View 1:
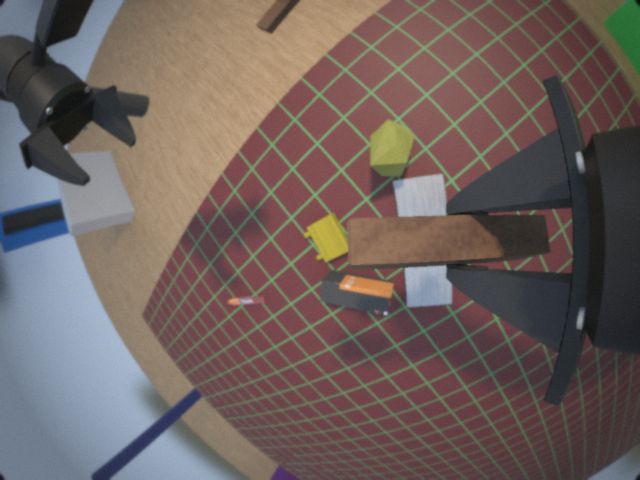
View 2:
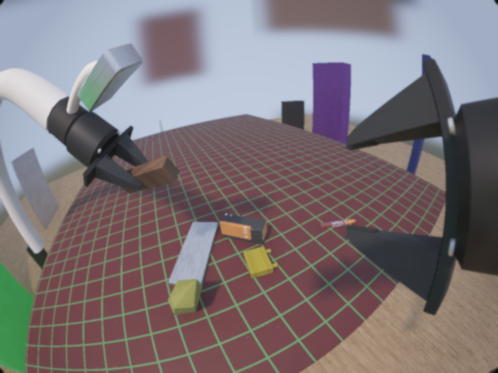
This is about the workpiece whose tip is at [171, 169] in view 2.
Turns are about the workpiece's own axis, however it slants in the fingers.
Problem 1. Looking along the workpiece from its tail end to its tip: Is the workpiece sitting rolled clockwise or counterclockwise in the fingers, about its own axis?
Clockwise

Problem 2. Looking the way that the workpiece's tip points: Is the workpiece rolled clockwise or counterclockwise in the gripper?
Clockwise

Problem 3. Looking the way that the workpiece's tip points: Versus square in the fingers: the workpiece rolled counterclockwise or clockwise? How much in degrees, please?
10° clockwise
